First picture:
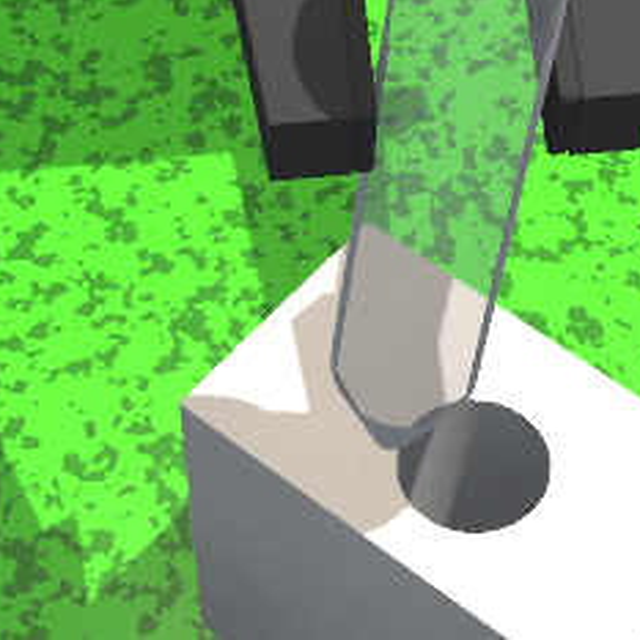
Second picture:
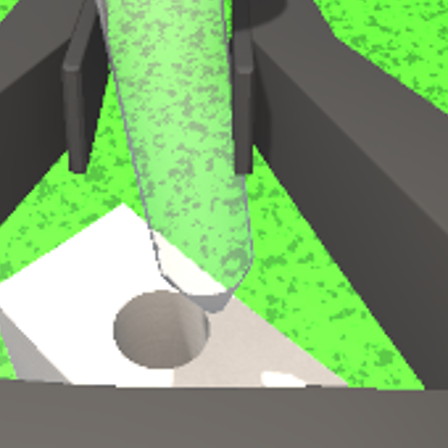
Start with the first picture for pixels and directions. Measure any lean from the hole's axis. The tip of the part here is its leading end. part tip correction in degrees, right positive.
6
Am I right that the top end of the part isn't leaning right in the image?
No
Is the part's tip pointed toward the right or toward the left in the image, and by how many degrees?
Toward the left, 6°
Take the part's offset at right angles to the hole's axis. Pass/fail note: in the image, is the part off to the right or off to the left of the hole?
Off to the left
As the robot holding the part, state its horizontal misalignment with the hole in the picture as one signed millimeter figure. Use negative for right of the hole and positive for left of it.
+9.3 mm
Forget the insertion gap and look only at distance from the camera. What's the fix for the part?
Move it away from the camera.
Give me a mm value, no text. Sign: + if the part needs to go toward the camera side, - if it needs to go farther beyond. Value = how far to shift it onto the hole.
-1.6
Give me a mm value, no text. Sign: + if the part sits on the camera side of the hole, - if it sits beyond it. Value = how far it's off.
1.6
